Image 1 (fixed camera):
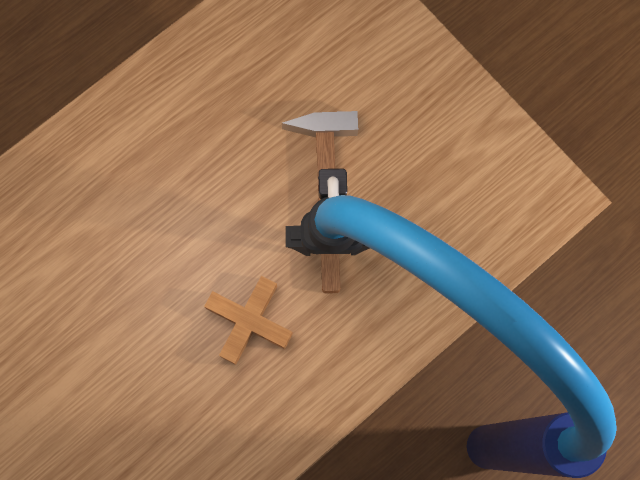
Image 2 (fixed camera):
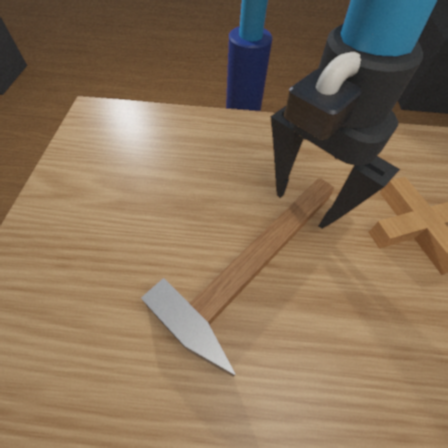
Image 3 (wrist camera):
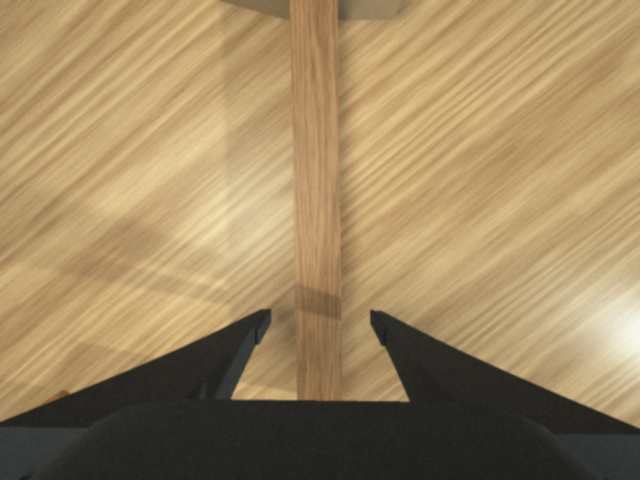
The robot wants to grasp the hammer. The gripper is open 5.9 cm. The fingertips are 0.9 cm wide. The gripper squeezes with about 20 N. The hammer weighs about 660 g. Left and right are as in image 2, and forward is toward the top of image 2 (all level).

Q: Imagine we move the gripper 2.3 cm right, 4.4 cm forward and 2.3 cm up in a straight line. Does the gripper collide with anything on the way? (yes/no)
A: no
